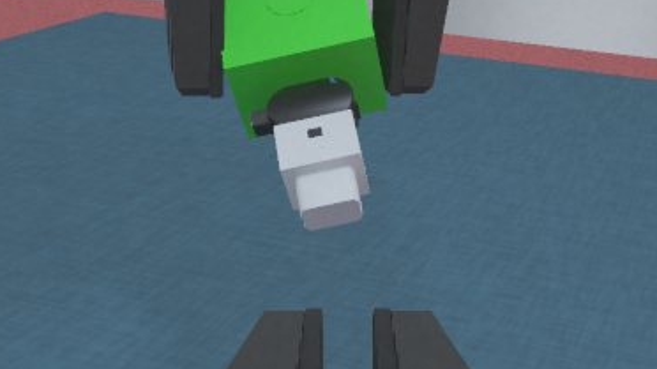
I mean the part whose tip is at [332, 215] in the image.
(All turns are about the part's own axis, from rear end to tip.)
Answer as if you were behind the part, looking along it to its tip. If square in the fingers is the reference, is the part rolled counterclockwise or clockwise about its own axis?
Clockwise
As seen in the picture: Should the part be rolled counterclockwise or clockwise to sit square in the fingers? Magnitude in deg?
Clockwise, 18 degrees
